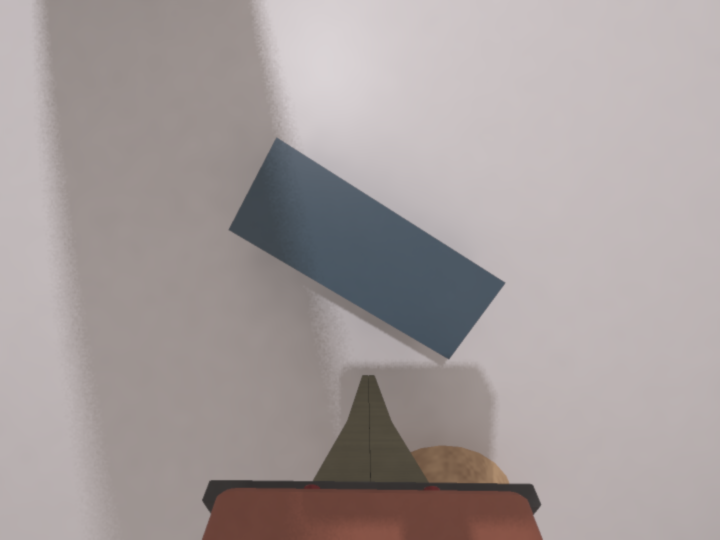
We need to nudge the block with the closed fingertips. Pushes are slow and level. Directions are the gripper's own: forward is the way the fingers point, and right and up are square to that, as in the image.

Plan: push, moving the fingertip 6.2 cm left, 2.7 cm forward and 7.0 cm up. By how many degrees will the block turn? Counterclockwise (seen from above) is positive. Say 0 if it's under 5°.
0
